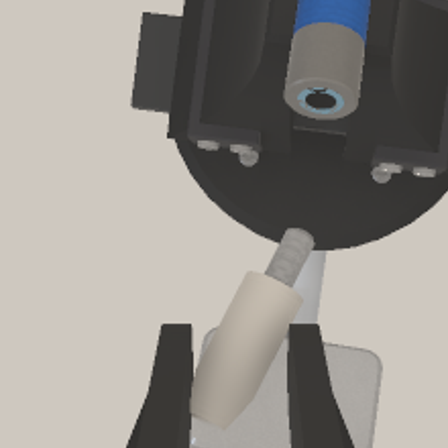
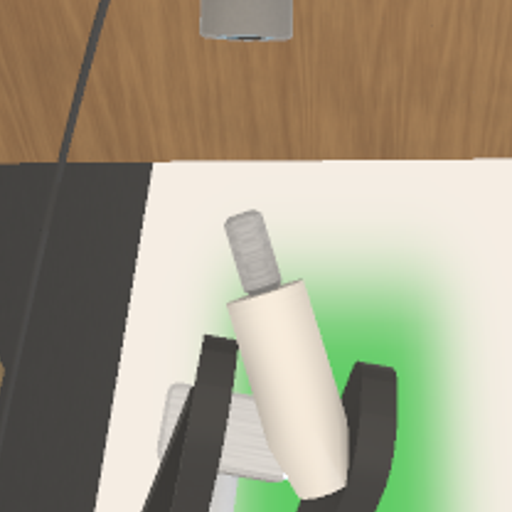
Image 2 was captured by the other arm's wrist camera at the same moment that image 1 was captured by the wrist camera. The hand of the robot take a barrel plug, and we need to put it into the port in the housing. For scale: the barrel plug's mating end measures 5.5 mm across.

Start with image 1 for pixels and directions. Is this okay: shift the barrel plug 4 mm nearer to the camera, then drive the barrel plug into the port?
Not yet. Swing the barrel plug's back end 19 degrees to the right and 7 degrees nearer to the camera, pivoting on its tip. Then make that move, and push it straight in.
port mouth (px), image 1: (320, 100)
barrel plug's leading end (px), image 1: (302, 233)
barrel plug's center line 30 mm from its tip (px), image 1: (224, 383)
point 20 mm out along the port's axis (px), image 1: (307, 199)
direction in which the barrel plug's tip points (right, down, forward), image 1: [0.45, -0.87, 0.21]
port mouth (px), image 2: (245, 37)
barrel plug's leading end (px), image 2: (241, 213)
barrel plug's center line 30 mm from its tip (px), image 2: (307, 432)
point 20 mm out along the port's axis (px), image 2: (241, 177)
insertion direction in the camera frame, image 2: [0.03, -1.00, 0.08]
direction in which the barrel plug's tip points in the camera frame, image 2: [-0.29, -0.94, 0.19]
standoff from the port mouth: 25 mm
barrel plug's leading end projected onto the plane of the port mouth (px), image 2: (246, 35)
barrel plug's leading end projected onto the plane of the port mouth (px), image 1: (319, 112)
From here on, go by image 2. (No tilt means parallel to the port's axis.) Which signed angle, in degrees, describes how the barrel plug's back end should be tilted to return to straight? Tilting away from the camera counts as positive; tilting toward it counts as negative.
+7°
